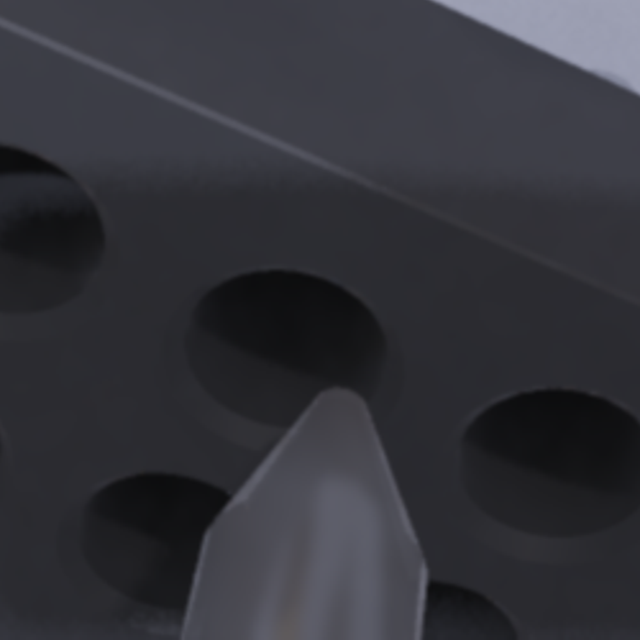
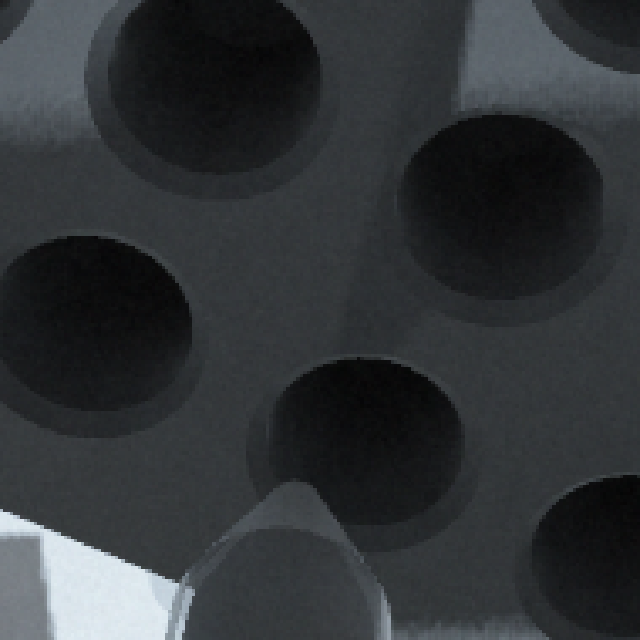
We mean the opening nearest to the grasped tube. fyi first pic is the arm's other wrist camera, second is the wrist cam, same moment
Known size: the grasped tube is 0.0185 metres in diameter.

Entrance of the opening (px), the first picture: (283, 363)
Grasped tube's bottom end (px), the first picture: (340, 406)
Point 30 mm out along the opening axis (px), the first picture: (229, 634)
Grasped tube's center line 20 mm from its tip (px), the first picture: (307, 602)
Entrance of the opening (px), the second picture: (364, 455)
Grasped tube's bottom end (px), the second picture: (295, 502)
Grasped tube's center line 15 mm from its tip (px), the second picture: (282, 611)
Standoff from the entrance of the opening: 5.9 mm
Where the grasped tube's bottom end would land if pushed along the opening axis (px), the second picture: (301, 460)
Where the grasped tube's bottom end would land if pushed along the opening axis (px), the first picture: (347, 360)
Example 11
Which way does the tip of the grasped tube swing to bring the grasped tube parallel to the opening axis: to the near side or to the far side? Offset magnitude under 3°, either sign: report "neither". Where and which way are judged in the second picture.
Near side
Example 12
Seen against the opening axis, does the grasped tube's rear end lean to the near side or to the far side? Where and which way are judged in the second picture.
Near side
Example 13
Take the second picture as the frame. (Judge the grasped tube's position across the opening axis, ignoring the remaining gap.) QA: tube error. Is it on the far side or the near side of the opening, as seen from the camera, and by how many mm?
Far side, 1.4 mm
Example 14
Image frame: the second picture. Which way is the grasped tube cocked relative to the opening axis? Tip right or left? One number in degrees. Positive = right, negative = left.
-1
